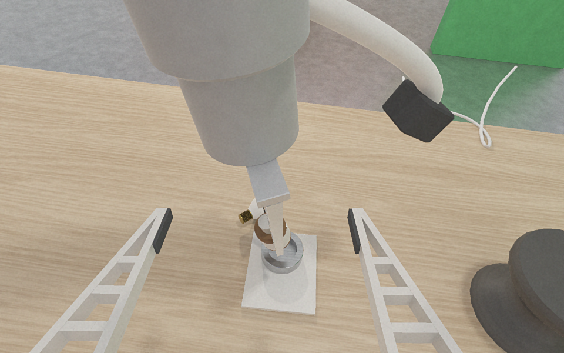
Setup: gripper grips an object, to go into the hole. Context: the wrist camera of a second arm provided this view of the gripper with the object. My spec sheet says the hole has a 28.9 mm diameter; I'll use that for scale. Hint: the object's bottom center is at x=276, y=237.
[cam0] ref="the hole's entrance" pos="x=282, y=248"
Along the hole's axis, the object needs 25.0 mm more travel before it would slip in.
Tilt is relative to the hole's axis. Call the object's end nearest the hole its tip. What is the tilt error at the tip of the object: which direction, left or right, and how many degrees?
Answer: Right, 12°

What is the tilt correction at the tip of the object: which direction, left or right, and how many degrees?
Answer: Left, 12°

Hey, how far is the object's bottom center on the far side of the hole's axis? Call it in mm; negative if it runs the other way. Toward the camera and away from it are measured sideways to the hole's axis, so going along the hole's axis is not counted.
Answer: -2.8

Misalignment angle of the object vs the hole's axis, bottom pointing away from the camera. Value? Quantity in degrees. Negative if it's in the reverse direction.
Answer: 15

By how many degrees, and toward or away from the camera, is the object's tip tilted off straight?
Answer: 15 degrees, away from the camera.

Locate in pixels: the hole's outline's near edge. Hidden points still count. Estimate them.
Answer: x=281, y=261

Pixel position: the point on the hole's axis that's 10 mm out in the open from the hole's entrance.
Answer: x=283, y=243

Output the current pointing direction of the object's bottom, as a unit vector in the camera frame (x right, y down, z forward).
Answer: [0.18, 0.45, 0.88]

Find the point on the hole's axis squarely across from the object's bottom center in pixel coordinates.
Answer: x=283, y=235

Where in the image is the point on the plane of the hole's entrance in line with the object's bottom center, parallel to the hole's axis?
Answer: x=275, y=249

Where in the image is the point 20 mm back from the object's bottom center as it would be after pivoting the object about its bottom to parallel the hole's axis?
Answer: x=277, y=225
